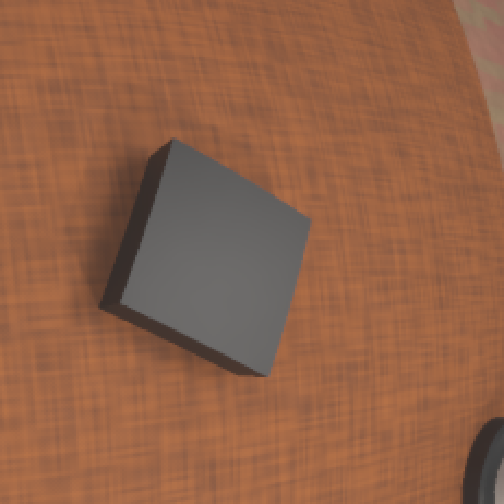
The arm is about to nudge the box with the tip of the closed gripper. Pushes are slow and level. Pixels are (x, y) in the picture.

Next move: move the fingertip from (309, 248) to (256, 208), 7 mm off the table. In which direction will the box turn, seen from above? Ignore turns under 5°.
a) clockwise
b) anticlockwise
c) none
b
